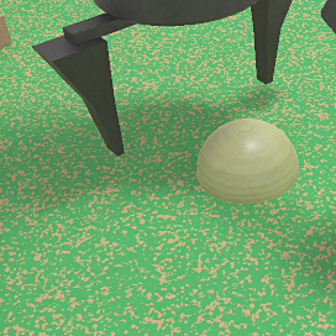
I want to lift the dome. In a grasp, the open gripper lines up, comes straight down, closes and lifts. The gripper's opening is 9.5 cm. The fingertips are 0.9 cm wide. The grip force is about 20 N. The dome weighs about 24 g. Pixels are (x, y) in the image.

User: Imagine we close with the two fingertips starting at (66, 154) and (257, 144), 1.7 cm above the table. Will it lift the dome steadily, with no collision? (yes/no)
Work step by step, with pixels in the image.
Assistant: Way in: a finger hits the dome at (256, 129).
Answer: no
